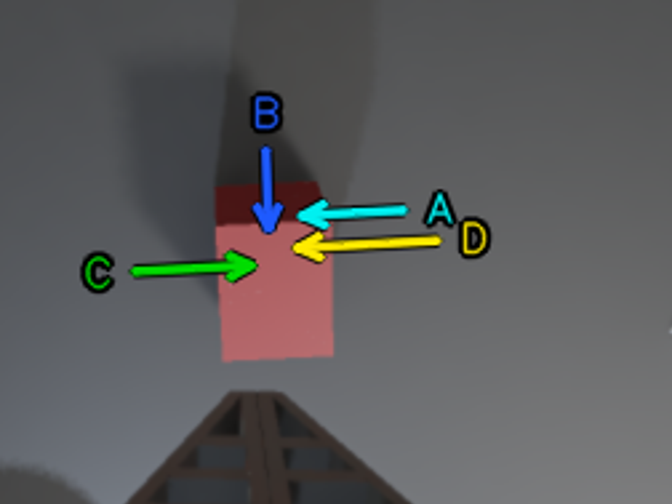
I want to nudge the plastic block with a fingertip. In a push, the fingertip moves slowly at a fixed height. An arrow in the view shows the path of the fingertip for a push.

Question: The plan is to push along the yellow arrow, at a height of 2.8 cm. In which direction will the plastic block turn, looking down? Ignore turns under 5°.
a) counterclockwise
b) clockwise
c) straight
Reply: a

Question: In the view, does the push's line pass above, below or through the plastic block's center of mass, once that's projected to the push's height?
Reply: Above it

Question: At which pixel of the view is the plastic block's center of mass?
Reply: [271, 268]

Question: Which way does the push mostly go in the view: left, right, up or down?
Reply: left
